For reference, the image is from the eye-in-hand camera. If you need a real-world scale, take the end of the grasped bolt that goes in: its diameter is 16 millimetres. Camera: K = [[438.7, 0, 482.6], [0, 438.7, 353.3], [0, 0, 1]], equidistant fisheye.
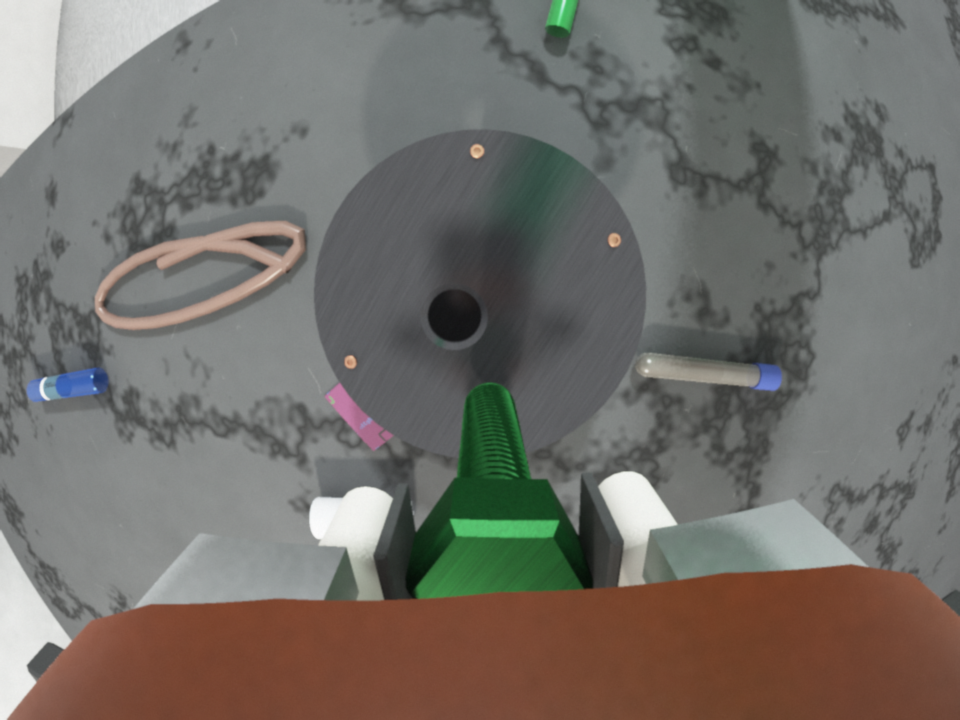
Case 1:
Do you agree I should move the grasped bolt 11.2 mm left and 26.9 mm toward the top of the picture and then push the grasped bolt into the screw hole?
Yes. It's already straight, so go ahead.
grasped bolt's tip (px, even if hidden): (489, 405)
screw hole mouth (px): (454, 317)
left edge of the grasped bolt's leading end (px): (466, 405)
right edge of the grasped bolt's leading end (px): (512, 405)
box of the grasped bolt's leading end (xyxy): [466, 383, 512, 426]
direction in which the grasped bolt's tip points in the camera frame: [0.00, -0.22, 0.98]
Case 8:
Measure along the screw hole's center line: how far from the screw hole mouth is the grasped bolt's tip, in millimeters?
Hard to tell from nearly end-on: probably 5 to 20 mm. A side view would help.
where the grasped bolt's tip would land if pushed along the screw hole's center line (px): (489, 398)
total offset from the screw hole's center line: 29.1 mm
